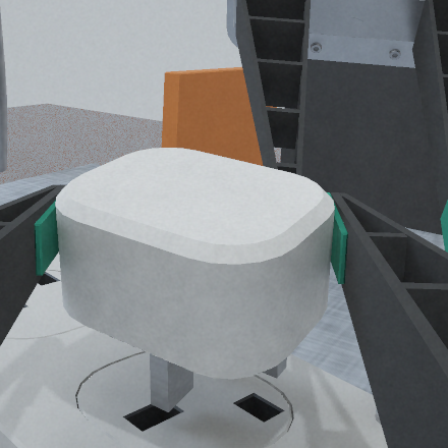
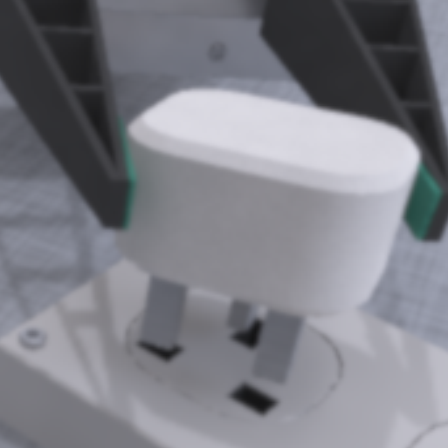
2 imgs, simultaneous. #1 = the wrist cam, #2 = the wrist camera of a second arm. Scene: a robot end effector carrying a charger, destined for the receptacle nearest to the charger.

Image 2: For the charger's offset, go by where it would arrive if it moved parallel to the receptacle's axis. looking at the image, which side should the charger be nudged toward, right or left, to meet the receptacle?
right
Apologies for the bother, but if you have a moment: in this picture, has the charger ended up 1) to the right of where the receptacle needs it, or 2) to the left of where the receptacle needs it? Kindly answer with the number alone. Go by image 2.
2
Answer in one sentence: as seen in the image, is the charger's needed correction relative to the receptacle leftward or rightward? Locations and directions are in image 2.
Its needed correction is rightward.
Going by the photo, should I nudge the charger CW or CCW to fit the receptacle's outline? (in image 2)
Nudge it 14° CW.
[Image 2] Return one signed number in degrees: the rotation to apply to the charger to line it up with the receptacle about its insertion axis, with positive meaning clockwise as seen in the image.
14
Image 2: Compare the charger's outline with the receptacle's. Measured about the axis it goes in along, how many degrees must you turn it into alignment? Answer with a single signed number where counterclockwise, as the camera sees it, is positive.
-14 degrees
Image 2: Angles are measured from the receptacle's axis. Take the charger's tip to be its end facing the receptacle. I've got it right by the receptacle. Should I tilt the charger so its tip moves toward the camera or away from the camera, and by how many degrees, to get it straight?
Tip away from the camera, 9°
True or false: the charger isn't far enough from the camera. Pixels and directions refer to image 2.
True
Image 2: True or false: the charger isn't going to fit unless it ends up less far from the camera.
False
